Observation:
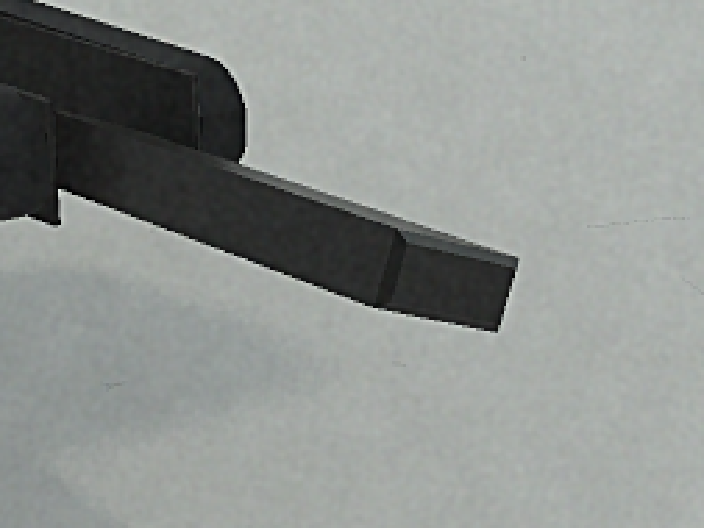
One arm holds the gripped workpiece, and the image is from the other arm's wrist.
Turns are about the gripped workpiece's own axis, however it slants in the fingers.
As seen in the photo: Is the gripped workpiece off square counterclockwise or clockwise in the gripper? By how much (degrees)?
22.1 degrees clockwise
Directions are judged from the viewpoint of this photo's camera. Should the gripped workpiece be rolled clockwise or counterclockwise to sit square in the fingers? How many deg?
22.1 degrees counterclockwise
